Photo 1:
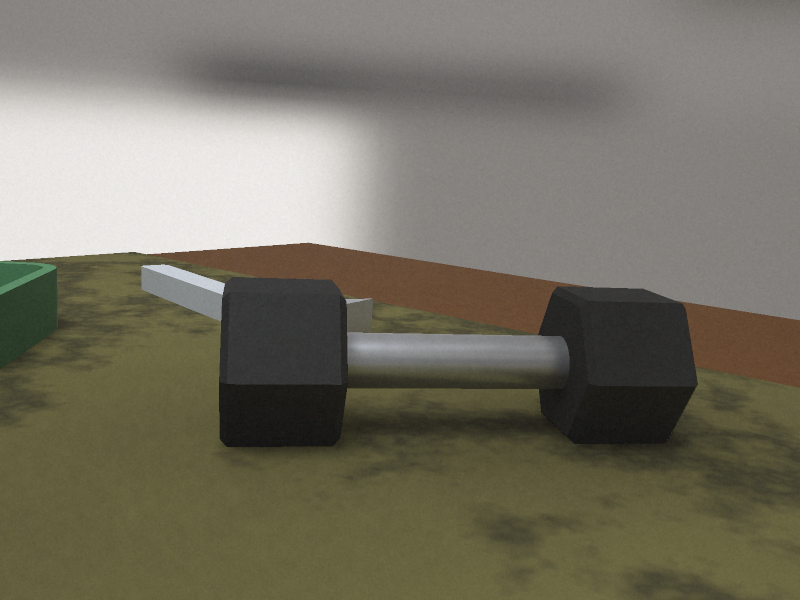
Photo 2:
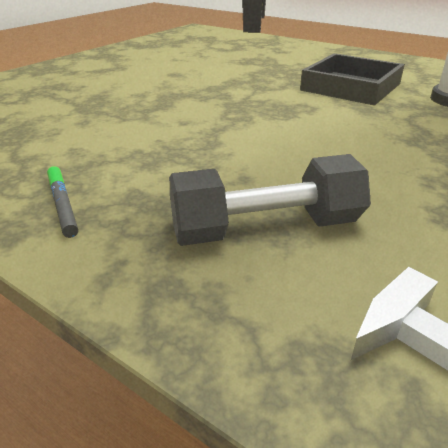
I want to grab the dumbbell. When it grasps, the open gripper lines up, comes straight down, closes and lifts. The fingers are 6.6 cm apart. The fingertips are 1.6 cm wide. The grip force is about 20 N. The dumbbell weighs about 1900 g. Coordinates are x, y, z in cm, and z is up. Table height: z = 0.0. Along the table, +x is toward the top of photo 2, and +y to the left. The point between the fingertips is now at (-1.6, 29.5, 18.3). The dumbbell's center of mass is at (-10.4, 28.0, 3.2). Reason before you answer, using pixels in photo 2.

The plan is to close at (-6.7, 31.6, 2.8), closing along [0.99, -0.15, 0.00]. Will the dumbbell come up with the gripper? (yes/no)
Open fingertips: (228, 199) and (236, 170)
Their height above the table: 2.8 cm
Way in: a finger hits the dumbbell at (219, 175).
Answer: no
